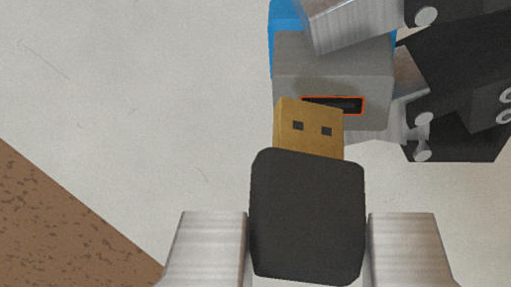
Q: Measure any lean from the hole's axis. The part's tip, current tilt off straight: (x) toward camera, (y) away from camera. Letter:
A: x
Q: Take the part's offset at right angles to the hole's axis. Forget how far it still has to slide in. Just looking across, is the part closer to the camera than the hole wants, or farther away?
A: closer
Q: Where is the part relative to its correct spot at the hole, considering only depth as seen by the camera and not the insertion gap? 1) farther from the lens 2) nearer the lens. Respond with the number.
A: 2
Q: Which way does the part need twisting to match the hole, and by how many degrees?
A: Counterclockwise, 19°
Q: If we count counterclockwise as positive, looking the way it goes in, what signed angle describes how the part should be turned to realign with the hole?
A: 19°
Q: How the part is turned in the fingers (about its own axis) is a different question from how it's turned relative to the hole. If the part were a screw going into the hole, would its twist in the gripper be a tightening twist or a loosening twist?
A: It would be a tightening twist of 19 degrees.
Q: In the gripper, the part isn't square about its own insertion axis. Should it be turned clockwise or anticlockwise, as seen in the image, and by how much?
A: anticlockwise, 19°
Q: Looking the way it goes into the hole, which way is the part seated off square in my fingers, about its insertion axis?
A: Clockwise
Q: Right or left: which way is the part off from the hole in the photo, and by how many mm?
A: Left, 4.5 mm
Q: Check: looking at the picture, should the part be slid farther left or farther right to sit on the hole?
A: Farther right
